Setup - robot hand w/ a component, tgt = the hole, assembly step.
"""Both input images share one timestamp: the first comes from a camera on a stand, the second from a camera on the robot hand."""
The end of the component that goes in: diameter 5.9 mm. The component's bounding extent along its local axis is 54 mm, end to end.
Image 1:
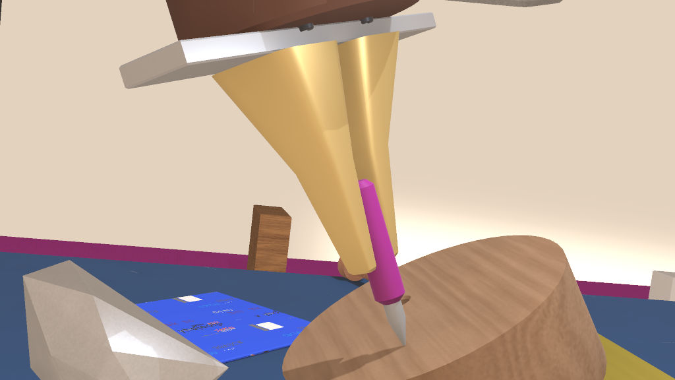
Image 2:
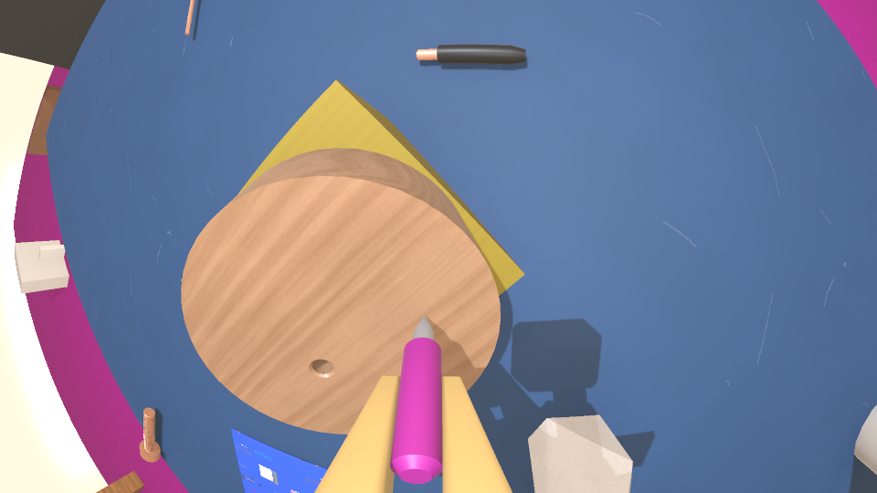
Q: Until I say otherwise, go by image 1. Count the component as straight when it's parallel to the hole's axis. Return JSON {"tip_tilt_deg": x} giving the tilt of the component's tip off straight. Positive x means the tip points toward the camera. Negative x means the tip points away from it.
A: {"tip_tilt_deg": 4.7}

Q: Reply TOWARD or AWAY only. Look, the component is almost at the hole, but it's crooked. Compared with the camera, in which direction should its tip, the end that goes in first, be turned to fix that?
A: AWAY

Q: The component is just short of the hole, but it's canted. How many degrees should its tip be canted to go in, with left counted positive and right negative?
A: -8.1°

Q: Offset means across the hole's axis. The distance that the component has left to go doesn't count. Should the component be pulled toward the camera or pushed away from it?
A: pushed

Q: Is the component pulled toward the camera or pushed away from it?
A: pulled

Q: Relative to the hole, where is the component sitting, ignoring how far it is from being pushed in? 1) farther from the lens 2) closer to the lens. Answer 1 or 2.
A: 2
